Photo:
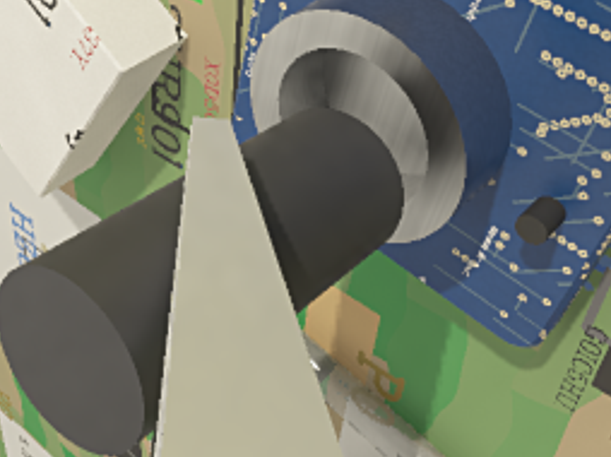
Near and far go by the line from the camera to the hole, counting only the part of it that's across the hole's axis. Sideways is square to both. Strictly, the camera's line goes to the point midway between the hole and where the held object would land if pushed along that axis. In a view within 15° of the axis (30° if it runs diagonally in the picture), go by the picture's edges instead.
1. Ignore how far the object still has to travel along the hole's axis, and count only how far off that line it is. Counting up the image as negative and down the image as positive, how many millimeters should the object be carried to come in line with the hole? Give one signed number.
-4.6 mm
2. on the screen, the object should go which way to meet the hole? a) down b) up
b
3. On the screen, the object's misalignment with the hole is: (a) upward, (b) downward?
(b) downward
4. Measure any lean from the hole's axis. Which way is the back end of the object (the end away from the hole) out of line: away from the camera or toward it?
Toward it
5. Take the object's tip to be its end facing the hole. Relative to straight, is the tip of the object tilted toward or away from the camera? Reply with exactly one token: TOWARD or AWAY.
AWAY
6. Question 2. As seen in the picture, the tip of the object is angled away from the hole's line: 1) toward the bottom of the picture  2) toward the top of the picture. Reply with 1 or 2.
1
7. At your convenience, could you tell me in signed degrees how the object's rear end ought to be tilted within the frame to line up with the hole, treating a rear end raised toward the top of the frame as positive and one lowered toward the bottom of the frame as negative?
-3°
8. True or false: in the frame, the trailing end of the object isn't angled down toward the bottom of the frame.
True
